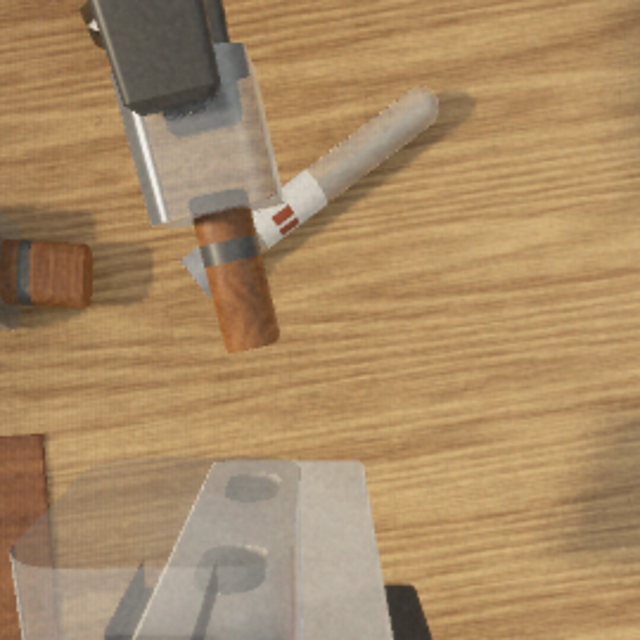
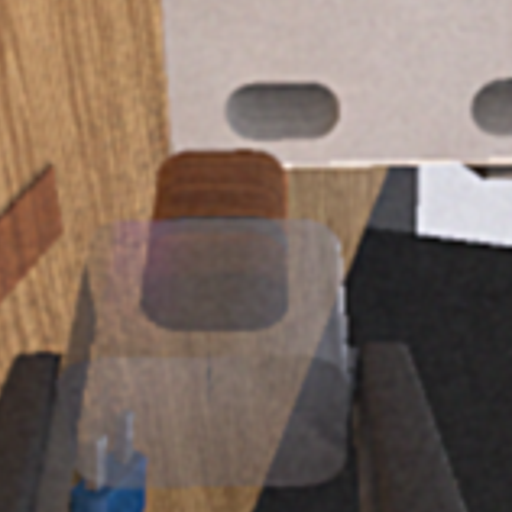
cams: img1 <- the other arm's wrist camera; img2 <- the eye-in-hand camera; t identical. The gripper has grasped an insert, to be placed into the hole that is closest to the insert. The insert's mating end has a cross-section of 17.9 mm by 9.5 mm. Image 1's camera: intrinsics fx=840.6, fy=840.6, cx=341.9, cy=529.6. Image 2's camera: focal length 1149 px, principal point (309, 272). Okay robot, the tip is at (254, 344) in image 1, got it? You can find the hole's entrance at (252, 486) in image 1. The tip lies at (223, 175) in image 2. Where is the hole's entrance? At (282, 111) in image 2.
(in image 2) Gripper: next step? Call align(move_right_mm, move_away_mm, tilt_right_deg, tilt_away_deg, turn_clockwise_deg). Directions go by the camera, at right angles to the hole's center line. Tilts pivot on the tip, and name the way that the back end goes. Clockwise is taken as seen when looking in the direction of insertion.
align(8.5, 0.1, 0, -12, 0)
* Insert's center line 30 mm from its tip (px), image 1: (211, 169)
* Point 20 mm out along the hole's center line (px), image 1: (248, 377)
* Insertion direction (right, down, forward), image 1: [0.00, 0.94, 0.34]
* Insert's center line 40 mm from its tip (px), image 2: (208, 391)
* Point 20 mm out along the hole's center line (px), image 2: (284, 164)
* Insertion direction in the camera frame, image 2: [-0.03, -0.49, 0.87]
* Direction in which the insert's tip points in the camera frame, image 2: [-0.02, -0.66, 0.75]
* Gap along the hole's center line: 24.6 mm
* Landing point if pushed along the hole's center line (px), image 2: (228, 110)
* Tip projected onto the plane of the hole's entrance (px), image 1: (258, 473)

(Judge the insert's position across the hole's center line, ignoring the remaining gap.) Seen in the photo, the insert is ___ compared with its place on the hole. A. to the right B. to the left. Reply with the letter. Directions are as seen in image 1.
A

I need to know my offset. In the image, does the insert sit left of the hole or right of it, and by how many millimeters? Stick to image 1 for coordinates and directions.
Right of it, 1.2 mm
